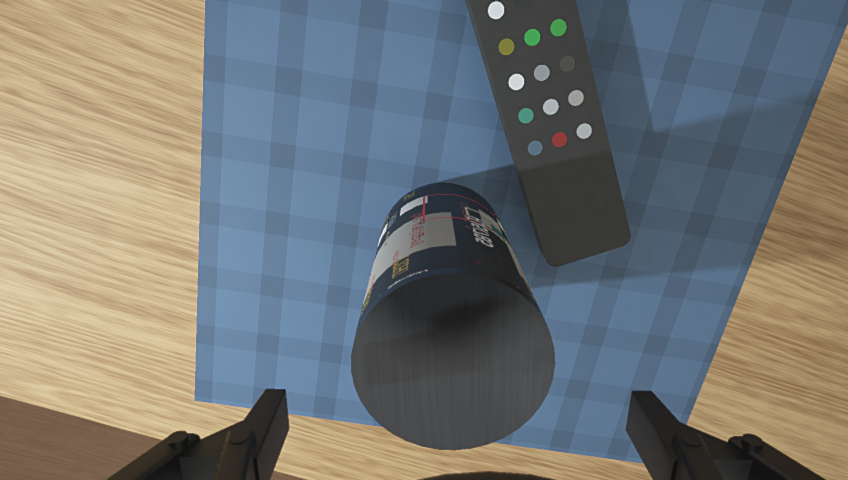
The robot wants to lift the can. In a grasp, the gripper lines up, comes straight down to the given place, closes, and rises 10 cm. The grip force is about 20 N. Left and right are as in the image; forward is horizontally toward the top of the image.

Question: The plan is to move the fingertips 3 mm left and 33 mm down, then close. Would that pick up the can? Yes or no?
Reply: Yes

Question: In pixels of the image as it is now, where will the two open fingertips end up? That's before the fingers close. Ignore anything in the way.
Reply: (301, 349) and (585, 350)

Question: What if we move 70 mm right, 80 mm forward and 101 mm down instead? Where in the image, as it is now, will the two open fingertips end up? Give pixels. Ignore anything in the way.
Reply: (493, 103) and (728, 104)

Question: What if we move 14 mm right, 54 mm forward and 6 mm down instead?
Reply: (328, 228) and (697, 229)

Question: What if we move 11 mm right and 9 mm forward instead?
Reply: (323, 383) and (670, 384)

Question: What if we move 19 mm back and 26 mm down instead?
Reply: (310, 406) and (594, 407)

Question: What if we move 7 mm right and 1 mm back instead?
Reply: (312, 412) and (652, 414)

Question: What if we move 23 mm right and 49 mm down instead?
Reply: (380, 328) and (641, 329)

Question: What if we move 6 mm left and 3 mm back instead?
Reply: (268, 416) and (606, 418)

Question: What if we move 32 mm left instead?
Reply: (179, 409) and (519, 410)
